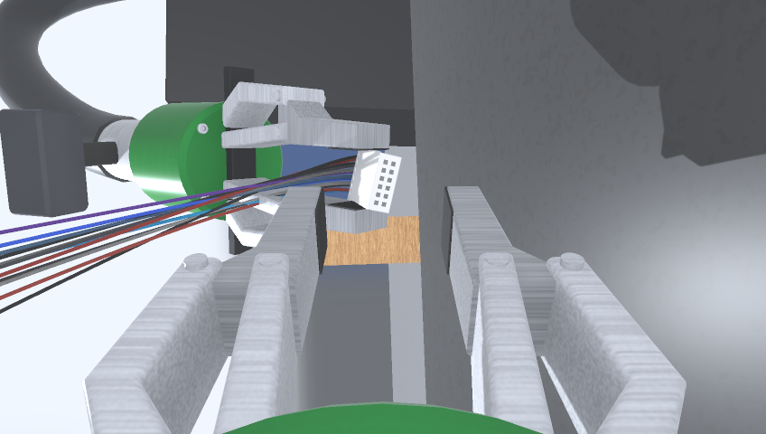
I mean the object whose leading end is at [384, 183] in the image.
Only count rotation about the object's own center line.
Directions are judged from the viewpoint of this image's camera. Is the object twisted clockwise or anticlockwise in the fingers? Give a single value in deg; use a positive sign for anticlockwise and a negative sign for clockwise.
-12.1
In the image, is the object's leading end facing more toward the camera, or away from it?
Toward
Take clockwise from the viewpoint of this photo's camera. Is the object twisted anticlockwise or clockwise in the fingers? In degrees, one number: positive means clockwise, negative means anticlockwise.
+12.1
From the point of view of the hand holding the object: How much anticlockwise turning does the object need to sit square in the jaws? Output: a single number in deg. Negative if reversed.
-12.1
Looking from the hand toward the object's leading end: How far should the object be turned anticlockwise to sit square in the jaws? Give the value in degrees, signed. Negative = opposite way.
-12.1
